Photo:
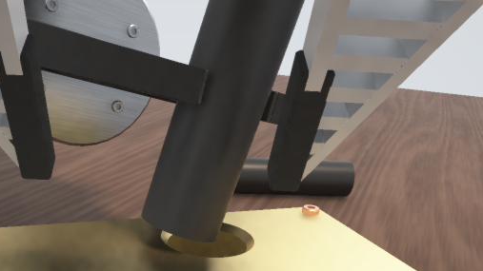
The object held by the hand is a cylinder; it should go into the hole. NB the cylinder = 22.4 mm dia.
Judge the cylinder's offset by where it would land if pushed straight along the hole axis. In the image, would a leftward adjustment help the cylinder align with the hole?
No
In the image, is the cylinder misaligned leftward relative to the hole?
Yes
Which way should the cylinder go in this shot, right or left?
It should go right.
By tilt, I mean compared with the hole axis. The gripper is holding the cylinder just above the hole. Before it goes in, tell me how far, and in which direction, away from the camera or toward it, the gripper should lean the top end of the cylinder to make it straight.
9 degrees, toward the camera
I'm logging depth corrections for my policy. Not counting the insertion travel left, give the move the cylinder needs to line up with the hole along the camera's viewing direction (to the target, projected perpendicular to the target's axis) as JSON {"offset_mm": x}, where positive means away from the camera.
{"offset_mm": 2.0}
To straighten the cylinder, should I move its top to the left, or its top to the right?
Top to the left
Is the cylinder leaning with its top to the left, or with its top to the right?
Top to the right
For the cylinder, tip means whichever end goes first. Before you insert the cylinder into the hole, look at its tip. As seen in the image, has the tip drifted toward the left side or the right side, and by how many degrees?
The left side, 15 degrees
